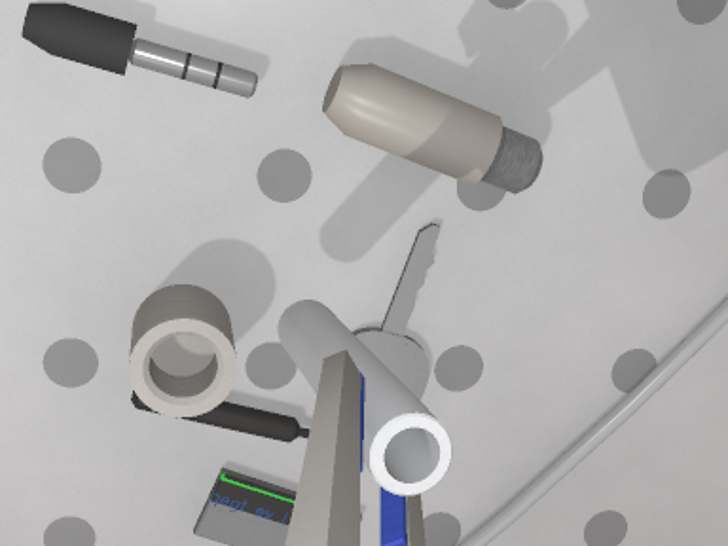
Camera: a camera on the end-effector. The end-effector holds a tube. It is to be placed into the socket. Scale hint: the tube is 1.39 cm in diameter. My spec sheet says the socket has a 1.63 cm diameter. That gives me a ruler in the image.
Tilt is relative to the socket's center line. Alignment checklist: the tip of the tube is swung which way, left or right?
left

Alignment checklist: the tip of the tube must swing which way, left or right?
right

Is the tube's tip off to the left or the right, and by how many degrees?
The left, 5°

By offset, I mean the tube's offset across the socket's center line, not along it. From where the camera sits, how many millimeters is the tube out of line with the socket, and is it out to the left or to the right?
30.2 mm, to the right

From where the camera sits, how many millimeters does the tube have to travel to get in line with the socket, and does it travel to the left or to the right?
30.2 mm, to the left

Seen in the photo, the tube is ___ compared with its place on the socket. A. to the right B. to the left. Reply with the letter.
A

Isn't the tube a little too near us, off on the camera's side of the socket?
Yes

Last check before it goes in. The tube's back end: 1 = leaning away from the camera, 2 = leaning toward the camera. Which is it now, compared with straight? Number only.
2
